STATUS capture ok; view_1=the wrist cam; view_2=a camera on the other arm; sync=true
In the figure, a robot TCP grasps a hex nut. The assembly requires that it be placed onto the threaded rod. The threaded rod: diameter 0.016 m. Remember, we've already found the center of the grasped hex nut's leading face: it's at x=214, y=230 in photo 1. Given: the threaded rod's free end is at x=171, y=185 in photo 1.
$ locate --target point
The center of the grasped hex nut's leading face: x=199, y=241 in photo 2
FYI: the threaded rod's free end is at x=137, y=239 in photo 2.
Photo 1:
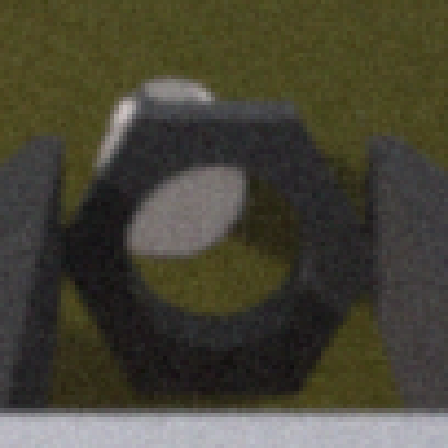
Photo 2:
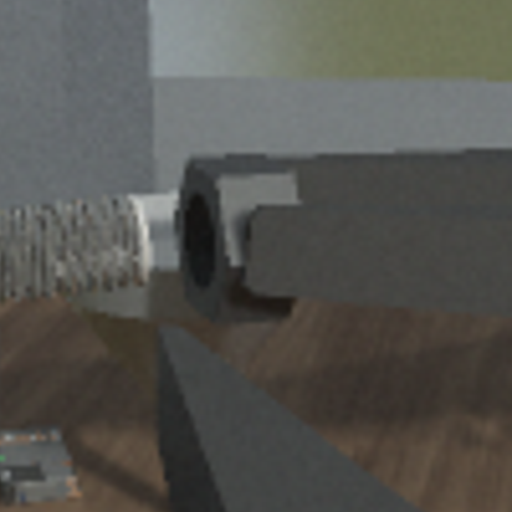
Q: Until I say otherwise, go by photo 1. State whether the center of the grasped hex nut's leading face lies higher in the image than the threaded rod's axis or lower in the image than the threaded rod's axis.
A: Lower

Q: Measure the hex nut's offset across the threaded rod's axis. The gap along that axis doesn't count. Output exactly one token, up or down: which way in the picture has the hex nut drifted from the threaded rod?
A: down

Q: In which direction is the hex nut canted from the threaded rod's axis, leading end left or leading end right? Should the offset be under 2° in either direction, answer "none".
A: none

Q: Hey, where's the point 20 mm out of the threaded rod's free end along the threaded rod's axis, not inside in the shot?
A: x=172, y=210

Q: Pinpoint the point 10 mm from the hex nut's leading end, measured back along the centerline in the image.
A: x=216, y=250

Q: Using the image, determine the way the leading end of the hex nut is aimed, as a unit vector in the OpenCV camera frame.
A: [0.00, -0.10, 1.00]

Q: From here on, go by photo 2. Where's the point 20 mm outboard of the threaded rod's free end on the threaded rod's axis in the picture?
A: x=252, y=225

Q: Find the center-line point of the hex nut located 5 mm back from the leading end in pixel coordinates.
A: x=227, y=238

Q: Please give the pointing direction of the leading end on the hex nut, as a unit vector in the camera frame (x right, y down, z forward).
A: [-0.98, 0.08, -0.21]

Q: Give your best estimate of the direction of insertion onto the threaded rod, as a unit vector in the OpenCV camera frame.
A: [-0.97, 0.12, -0.19]

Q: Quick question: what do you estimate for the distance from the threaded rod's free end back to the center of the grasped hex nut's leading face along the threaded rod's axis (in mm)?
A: 12.0

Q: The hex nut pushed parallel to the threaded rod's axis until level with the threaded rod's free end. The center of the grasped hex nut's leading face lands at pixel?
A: x=131, y=249

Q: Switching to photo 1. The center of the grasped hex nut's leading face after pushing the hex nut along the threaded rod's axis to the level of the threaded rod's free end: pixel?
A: x=211, y=214

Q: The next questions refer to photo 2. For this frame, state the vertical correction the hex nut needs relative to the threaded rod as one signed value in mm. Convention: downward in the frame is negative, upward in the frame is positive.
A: +1.6 mm

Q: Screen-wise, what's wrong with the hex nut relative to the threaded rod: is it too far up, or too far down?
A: It's too far down on the screen.

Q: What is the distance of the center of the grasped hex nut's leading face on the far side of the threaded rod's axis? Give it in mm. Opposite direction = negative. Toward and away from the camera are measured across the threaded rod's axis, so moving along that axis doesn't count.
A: 4.8

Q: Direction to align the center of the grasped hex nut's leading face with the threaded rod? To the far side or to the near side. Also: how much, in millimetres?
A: 4.8 mm to the near side
